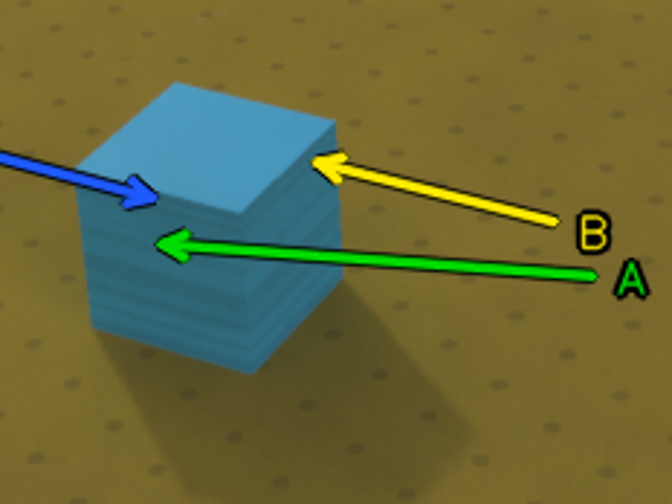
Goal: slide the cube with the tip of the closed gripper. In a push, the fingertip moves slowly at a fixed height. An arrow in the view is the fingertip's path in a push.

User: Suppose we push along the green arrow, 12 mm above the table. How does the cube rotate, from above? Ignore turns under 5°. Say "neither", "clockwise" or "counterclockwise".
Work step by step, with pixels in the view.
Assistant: The push goes from [592, 276] to [162, 244].
In the view, it goes mostly left.
The center of mass is at [212, 225].
The push's line passes below the center of mass.
Pushing left, below the center of mass, turns it clockwise.
Answer: clockwise
